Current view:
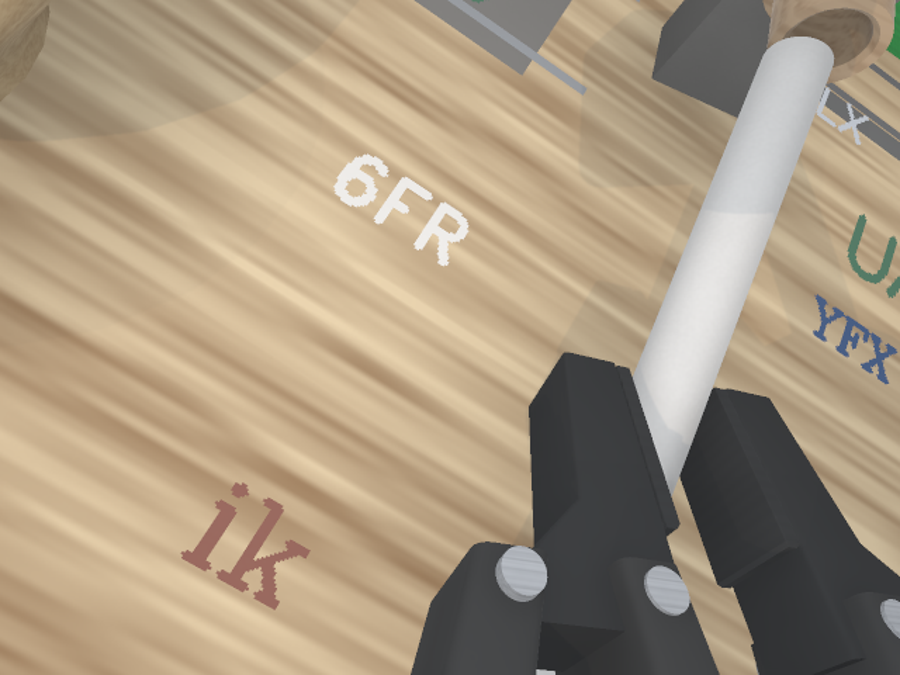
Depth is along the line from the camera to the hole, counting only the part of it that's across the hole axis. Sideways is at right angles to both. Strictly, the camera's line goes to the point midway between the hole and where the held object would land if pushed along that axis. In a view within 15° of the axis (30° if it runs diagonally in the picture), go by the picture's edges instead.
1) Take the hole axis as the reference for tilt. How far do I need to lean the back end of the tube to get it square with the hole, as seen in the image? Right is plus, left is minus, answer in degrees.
11°
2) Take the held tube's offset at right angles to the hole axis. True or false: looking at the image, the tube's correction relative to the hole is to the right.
True
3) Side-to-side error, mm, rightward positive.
-4 mm
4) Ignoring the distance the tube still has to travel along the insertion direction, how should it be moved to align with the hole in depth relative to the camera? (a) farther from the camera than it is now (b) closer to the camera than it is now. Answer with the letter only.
b
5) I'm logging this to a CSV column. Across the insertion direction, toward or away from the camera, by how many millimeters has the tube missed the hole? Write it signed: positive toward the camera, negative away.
-1
